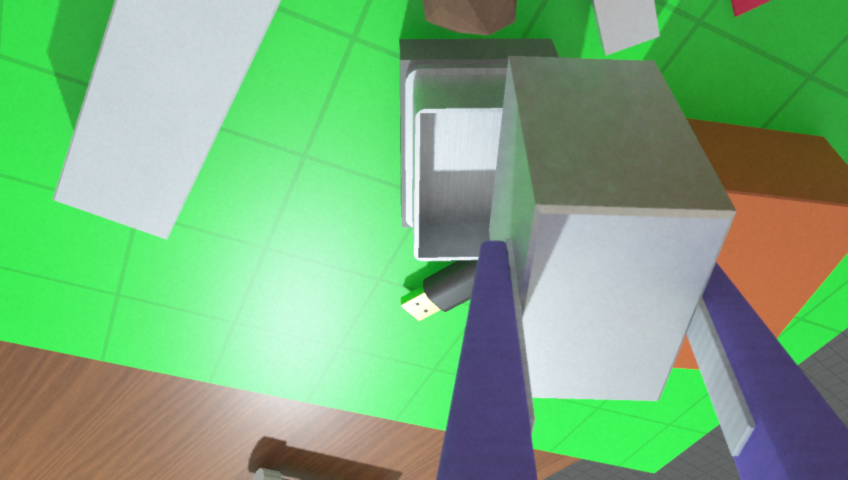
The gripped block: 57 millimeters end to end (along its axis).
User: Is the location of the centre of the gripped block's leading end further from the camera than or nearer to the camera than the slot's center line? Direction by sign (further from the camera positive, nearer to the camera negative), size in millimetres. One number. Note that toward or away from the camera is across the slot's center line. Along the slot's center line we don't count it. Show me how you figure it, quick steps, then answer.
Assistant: Leading end at (563, 150), slot at (480, 191)
Gap along the axis ≈ 13.7 mm
Pushed straight in, it lands at (552, 120)
Its miss has a component of 50.0 px nearer to the camera
Scale that way ≈ 2.92 px/mm
Offset = 50.0 / 2.92 = 17.1 mm
So: -17.1
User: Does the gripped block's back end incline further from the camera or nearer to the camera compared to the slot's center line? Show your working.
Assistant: If it were straight, the gripped block would be seen about 38° from end-on
It's seen about 34° from end-on
Its back end leans 38 - 34 = 4° nearer to the camera, so its leading end points further from the camera
So: Nearer
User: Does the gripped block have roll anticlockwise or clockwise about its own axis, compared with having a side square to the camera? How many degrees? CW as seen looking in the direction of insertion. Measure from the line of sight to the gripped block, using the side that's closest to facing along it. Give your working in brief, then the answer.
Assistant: Across its leading end, its midline runs from (501, 148) to (624, 152)
Square to the camera, that would run from (503, 167) to (625, 133)
So it's rolled about 21° clockwise
So: 21 deg clockwise
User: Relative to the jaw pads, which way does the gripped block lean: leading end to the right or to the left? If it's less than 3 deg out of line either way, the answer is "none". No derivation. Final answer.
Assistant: none
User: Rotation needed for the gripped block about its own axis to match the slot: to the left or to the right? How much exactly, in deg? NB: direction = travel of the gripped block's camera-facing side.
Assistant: 1 deg left
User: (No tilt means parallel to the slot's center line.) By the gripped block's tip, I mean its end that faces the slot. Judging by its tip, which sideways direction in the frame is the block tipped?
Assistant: Right
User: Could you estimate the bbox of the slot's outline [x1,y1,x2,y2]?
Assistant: [418, 111, 554, 258]
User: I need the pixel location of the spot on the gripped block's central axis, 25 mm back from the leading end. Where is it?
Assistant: (579, 213)
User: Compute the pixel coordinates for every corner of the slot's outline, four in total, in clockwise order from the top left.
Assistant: (420, 113), (554, 111), (529, 255), (418, 258)
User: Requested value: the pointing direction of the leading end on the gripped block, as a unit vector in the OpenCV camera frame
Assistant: [0.01, -0.65, 0.76]
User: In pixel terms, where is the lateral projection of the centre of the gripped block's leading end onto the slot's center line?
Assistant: (486, 223)
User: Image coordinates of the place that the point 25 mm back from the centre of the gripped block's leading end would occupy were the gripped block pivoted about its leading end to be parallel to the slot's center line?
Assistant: (586, 217)
